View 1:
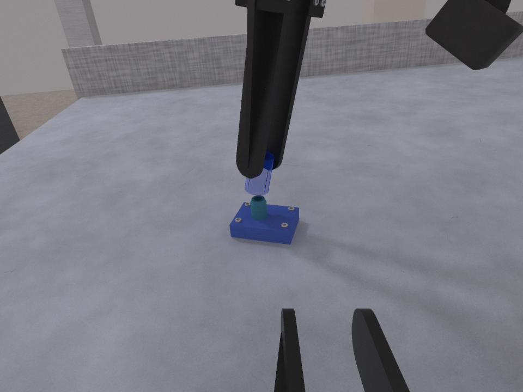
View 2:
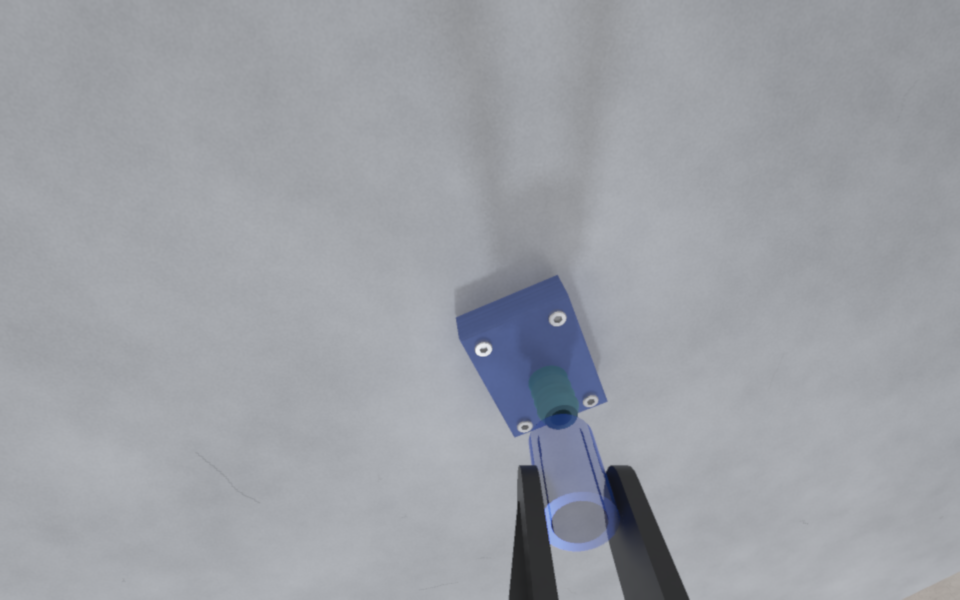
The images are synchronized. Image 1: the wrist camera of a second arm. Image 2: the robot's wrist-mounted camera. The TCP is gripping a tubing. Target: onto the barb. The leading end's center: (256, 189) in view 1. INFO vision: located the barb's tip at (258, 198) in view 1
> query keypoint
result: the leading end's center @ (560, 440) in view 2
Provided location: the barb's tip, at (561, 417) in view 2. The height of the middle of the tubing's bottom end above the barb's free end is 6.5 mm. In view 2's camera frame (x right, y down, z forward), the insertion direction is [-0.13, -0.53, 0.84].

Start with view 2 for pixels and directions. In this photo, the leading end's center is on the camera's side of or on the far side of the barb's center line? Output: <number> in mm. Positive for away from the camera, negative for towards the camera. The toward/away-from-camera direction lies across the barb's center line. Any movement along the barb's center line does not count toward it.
+2
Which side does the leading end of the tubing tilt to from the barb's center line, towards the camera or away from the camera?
Away
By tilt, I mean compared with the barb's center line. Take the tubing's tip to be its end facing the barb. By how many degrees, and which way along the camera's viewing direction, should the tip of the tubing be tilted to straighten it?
11° toward the camera
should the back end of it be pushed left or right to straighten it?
right
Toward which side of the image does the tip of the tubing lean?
Right
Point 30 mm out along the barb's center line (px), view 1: (255, 163)
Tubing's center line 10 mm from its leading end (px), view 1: (258, 178)
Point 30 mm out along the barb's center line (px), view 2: (593, 506)
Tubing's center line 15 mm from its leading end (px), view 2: (569, 478)
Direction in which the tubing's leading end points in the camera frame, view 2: [0.00, -0.39, 0.92]
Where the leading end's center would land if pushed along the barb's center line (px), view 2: (555, 423)
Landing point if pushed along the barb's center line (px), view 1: (257, 196)
